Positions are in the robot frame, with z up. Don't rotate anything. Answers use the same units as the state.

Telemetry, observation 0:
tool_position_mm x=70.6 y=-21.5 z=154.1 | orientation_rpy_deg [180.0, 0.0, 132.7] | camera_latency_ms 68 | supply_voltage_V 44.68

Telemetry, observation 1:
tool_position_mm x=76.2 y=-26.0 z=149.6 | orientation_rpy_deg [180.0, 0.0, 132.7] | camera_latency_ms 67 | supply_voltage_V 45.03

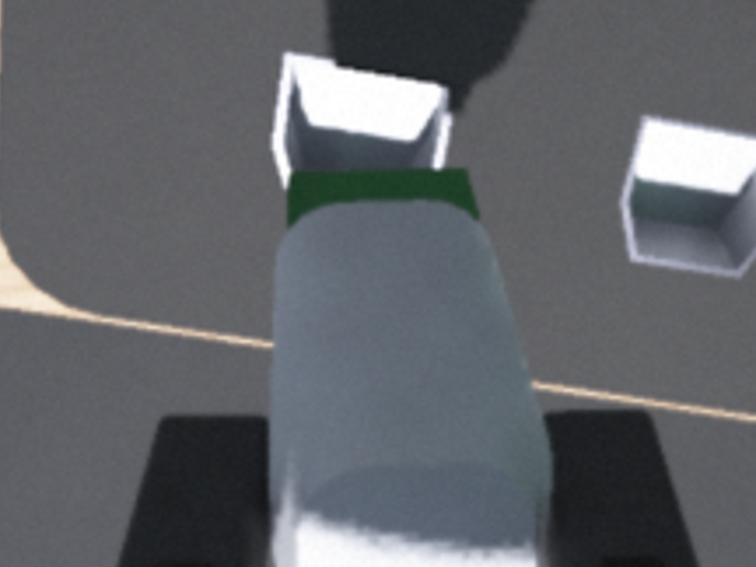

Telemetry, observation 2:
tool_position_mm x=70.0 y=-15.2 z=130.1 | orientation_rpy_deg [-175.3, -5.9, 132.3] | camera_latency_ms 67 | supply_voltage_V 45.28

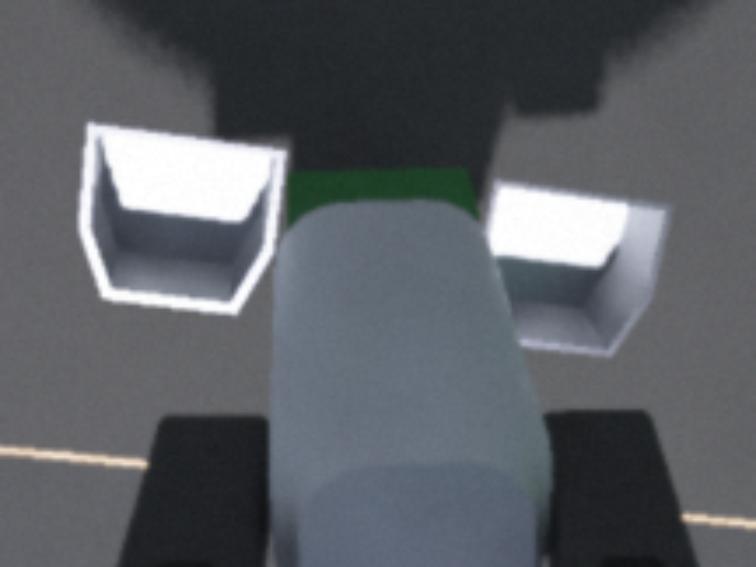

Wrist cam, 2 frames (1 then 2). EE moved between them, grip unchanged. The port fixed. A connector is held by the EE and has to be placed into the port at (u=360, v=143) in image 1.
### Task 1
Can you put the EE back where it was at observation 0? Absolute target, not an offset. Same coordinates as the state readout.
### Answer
x=70.6 y=-21.5 z=154.1
